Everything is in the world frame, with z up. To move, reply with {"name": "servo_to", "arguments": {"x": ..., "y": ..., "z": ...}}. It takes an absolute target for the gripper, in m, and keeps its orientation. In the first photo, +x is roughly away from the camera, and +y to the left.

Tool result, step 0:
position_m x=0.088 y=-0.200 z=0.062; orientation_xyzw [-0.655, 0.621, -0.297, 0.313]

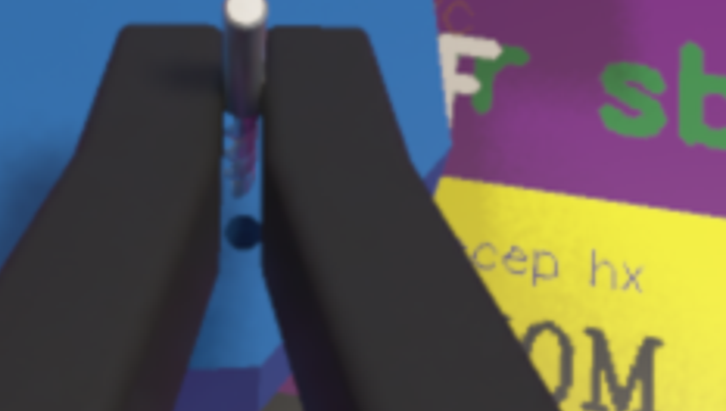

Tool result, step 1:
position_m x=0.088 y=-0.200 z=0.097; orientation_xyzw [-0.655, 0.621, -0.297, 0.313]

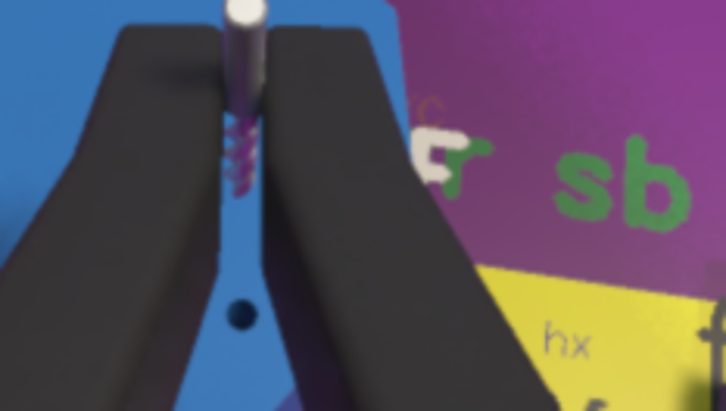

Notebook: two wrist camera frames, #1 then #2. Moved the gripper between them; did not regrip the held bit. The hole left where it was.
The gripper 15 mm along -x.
{"name": "servo_to", "arguments": {"x": 0.073, "y": -0.200, "z": 0.097}}
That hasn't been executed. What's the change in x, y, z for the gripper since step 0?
x=0.000 y=0.000 z=0.035
